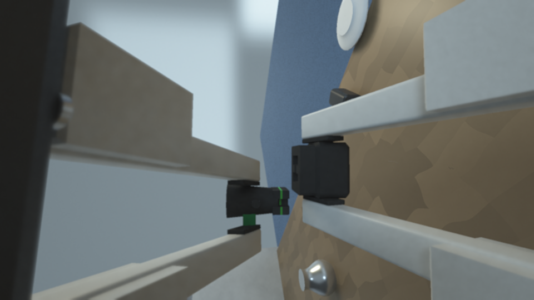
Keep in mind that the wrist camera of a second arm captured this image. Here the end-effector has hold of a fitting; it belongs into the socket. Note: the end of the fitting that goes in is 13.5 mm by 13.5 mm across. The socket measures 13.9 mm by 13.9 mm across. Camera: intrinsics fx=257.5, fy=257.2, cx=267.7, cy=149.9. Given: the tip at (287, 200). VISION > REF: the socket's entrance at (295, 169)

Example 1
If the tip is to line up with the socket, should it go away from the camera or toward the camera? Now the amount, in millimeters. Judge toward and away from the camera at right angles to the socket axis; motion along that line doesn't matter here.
Hard to tell from this view: probably between 22 mm toward and 10 mm toward. I'd look again from closer, or from another side.
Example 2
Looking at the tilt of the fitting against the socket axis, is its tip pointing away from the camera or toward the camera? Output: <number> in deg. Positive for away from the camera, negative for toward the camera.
0
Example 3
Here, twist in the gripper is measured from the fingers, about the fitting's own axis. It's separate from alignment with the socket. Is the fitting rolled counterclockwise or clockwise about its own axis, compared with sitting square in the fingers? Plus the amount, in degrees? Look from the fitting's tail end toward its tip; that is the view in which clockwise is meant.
clockwise, 10 degrees
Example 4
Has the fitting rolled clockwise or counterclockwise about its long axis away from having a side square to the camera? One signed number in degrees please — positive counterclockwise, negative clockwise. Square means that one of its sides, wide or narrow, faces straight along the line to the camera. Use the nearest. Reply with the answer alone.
-11
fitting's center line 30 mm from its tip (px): (235, 200)
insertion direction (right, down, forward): [1.00, 0.00, 0.08]
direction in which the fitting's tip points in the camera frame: [1.00, 0.00, 0.08]
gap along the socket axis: 1 mm
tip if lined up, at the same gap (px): (292, 169)
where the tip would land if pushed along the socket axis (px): (289, 200)
